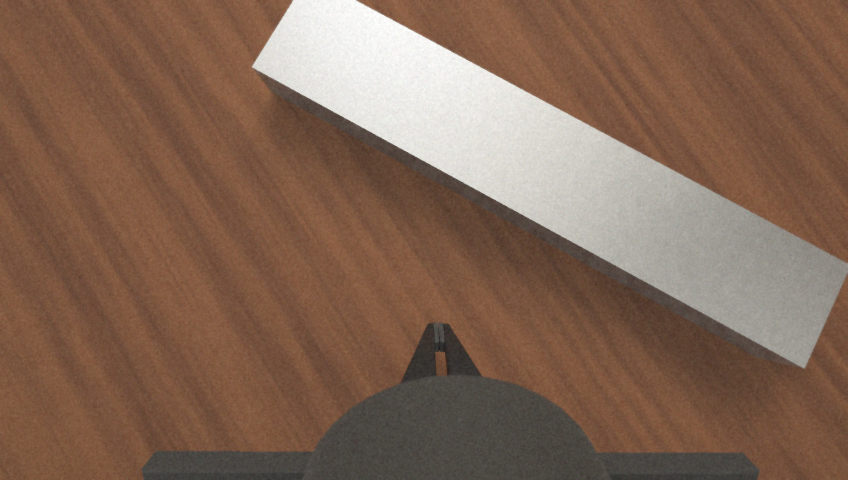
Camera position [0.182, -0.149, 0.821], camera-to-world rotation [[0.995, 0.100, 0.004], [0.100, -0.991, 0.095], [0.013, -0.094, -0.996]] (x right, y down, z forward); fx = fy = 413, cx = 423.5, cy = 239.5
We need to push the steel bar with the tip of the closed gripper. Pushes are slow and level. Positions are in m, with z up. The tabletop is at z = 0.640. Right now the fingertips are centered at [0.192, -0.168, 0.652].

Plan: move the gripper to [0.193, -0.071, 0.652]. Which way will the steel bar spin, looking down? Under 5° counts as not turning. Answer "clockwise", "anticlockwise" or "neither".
clockwise

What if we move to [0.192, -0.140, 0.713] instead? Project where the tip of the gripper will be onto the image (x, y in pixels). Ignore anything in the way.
[459, 246]

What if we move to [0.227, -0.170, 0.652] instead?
[525, 342]
